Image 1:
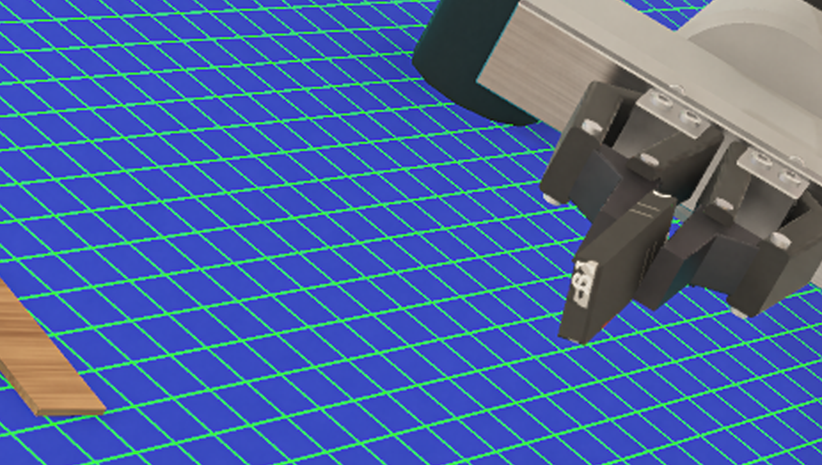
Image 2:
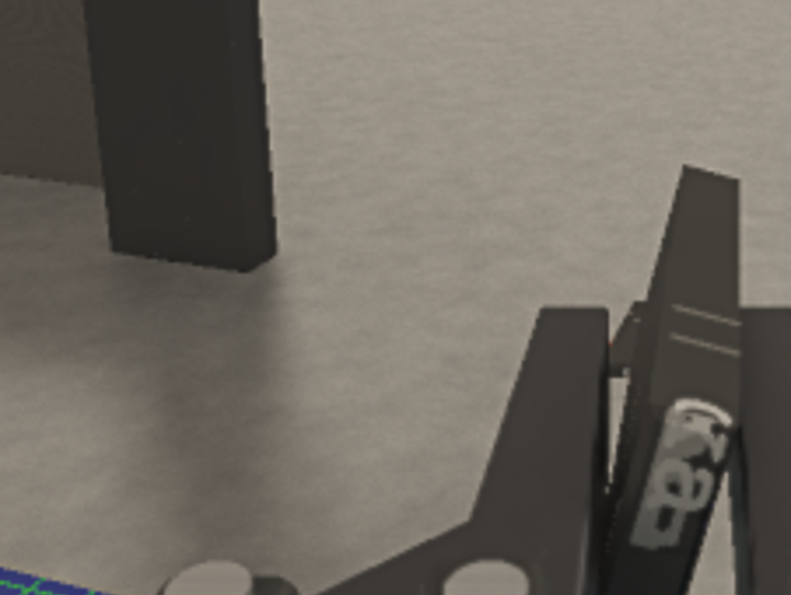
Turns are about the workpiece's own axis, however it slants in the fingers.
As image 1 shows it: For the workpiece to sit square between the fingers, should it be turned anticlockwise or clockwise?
clockwise
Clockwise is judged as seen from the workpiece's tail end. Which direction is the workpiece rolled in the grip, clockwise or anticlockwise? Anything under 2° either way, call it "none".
clockwise
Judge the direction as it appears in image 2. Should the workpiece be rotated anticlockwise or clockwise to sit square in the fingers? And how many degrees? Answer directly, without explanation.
anticlockwise, 15°
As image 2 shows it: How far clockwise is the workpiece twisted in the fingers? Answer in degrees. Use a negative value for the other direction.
15
